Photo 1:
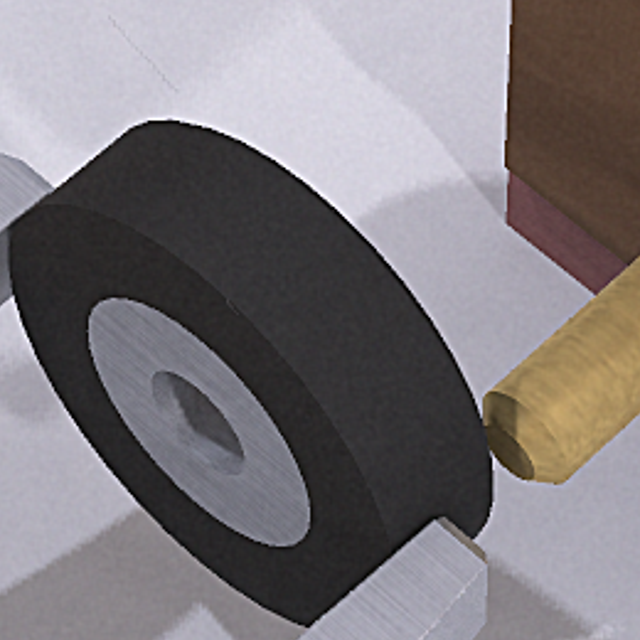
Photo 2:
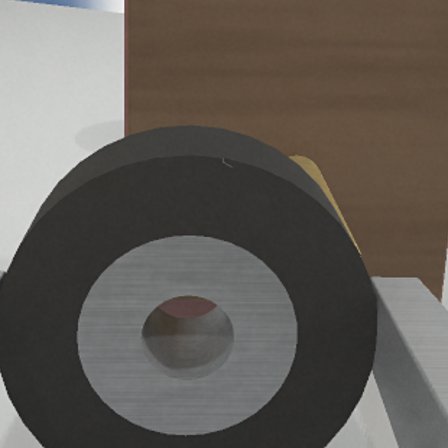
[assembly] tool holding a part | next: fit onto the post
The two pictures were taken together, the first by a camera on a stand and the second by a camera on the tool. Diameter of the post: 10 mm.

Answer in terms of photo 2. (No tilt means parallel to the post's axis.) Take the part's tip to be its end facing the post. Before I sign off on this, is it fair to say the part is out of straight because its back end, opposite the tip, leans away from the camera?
No

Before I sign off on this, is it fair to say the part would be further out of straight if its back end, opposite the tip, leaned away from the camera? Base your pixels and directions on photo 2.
No

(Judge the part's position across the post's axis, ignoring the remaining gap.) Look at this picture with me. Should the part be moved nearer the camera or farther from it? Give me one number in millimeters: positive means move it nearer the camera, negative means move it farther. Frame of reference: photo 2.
-4.3 mm

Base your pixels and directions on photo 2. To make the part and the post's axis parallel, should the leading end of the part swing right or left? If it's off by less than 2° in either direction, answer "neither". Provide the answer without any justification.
neither

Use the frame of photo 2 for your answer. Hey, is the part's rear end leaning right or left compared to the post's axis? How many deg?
right, 1°

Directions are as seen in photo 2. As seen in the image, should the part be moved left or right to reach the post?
Right

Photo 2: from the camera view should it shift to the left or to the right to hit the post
to the right
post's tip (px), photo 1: (508, 452)
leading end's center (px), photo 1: (303, 332)
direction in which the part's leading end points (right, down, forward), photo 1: [0.68, -0.60, 0.42]
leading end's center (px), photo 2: (187, 281)
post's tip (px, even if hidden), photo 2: (330, 270)
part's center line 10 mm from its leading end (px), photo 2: (187, 324)
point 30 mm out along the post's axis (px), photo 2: (394, 433)
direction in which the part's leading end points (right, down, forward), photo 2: [-0.03, -0.17, 0.98]
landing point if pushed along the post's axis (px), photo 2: (187, 268)
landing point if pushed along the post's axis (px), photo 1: (332, 307)
